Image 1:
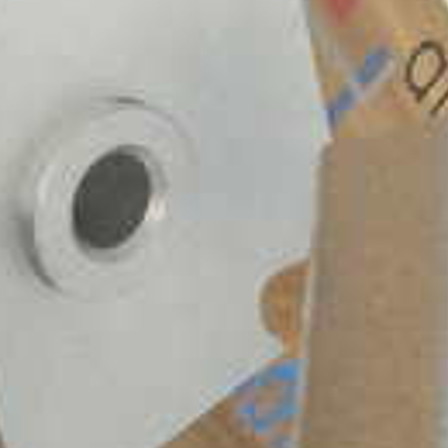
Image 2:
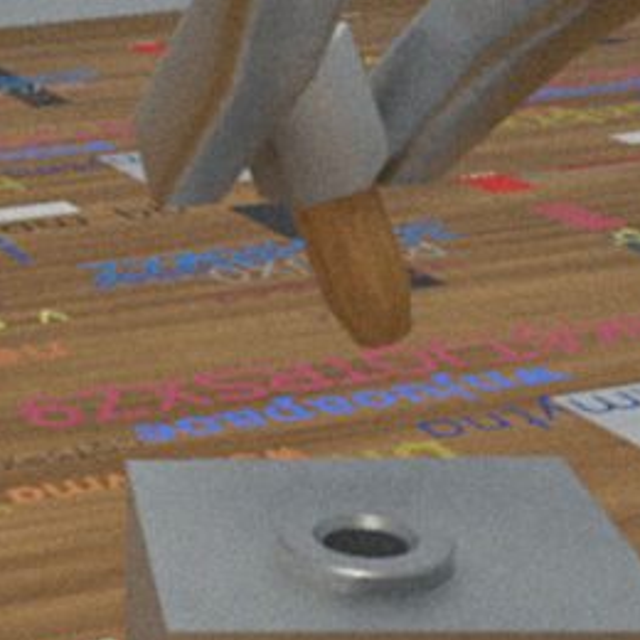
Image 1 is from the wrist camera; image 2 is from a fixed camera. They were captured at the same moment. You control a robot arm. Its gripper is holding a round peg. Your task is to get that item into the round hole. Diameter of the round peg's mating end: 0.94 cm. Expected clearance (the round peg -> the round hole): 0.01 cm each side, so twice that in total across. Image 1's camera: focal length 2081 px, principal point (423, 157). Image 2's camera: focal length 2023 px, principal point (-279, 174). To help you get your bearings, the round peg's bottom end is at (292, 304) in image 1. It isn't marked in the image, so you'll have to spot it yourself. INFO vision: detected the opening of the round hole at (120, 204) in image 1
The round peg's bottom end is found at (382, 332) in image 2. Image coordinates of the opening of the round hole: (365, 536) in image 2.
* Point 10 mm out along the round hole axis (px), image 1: (190, 234)
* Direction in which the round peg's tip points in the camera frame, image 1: [-0.54, -0.01, 0.84]
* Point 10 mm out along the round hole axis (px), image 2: (368, 455)
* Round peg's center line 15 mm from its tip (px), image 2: (340, 217)
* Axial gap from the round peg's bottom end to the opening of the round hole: 25.6 mm
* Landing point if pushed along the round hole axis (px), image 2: (375, 544)
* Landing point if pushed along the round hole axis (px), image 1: (103, 221)
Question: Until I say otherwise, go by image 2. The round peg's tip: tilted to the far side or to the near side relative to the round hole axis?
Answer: Far side
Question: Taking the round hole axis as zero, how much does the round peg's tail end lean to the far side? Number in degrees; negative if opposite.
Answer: -12
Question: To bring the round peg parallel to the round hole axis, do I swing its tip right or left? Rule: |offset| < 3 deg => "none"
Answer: Left
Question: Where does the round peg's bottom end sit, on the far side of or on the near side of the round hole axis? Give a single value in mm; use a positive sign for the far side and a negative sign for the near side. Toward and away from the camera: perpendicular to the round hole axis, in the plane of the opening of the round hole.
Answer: -2.1
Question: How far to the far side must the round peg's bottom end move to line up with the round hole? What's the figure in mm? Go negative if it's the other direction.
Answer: +2.1
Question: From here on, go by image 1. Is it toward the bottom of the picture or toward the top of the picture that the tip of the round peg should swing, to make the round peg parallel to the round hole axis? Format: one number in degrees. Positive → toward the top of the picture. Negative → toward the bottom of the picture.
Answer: +8
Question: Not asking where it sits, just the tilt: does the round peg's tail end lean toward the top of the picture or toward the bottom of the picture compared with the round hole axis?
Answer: Up
